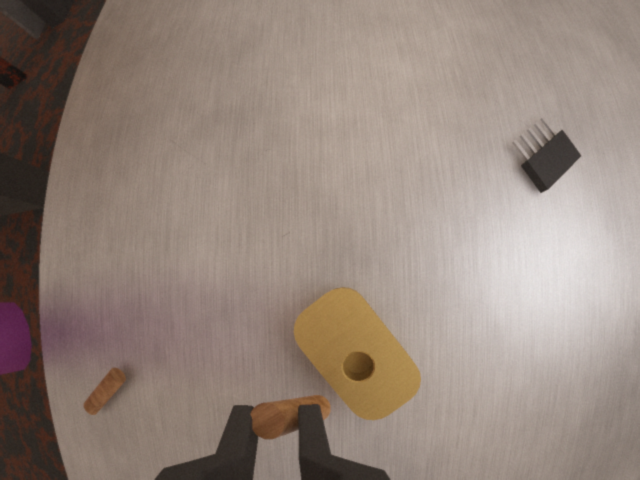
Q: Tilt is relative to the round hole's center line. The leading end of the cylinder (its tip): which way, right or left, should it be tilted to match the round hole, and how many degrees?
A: Left, 16°
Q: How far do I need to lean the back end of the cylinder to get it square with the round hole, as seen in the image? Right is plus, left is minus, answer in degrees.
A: 16°
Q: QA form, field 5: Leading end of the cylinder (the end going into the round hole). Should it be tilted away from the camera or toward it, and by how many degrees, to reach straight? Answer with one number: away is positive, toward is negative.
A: -14°
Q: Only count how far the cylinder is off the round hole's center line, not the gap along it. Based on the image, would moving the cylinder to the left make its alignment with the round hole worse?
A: Yes
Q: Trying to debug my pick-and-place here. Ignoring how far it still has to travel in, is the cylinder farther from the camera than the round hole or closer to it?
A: Farther
